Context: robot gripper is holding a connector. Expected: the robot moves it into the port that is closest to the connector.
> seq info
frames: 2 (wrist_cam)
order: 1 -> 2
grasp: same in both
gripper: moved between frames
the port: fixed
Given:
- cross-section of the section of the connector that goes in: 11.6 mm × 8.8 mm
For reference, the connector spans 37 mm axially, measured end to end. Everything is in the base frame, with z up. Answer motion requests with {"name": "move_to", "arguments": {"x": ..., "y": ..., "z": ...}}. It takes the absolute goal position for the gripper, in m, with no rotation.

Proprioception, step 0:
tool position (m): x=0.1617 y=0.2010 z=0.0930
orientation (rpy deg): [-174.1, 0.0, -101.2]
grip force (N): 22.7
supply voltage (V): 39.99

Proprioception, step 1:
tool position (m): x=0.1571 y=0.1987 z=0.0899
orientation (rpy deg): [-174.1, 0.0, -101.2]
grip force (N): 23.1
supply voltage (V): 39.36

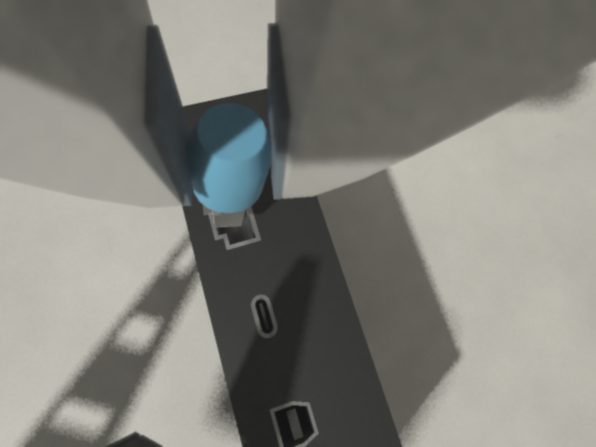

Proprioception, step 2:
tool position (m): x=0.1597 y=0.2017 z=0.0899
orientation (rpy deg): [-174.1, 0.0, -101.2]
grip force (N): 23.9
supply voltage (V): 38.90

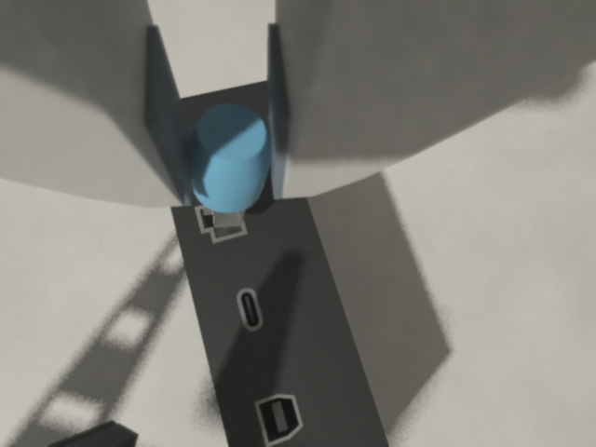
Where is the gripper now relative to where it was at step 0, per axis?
x=-0.0020 y=0.0007 z=-0.0031

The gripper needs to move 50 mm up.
{"name": "move_to", "arguments": {"x": 0.1597, "y": 0.2017, "z": 0.1399}}

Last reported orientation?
[-174.1, 0.0, -101.2]
